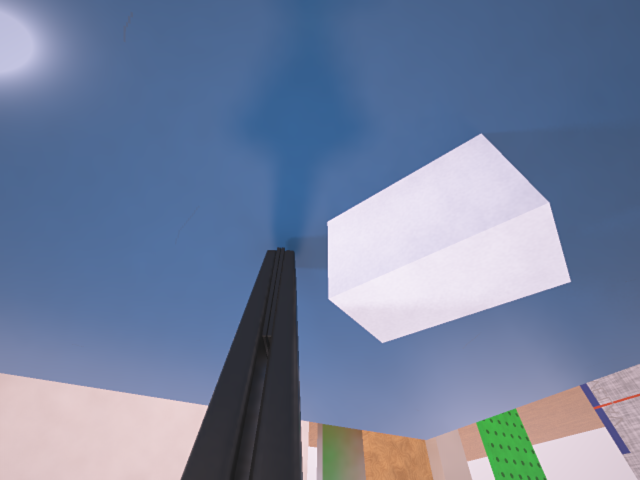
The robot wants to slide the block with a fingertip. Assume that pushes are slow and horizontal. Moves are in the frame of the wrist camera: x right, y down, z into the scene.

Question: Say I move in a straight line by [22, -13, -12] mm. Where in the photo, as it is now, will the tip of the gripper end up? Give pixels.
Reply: [350, 221]

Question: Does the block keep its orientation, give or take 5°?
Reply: No

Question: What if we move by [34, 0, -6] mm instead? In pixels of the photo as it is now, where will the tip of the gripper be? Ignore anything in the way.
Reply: [387, 263]
